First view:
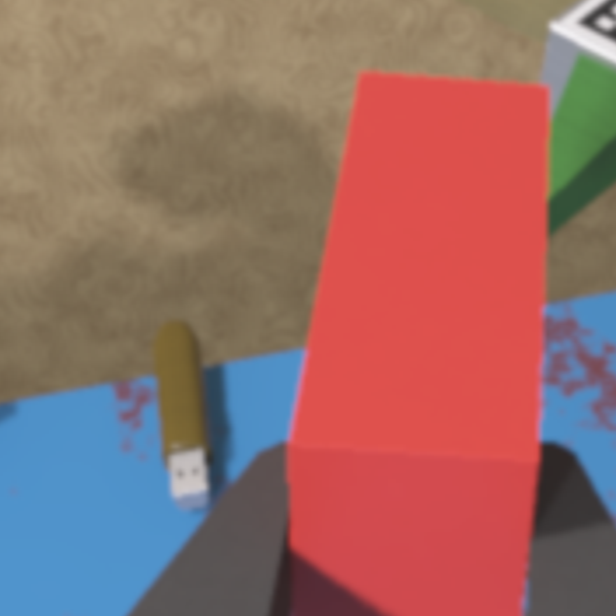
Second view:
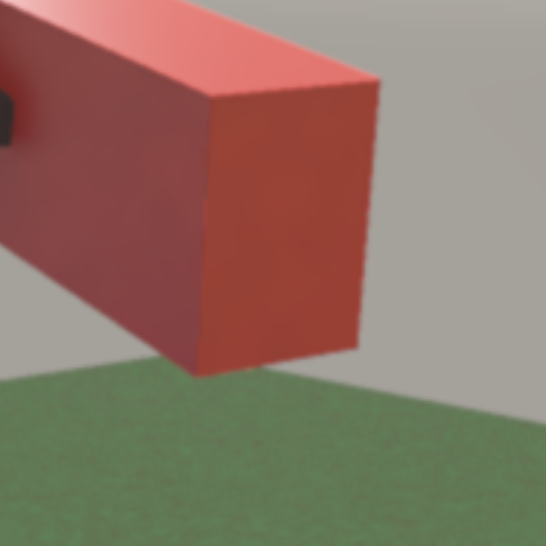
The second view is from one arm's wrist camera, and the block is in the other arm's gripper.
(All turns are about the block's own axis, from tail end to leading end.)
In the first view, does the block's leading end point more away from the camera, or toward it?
away
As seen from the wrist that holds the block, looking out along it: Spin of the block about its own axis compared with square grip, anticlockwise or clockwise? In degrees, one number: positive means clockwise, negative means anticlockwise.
5
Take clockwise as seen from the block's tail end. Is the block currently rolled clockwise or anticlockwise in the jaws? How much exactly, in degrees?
5° clockwise
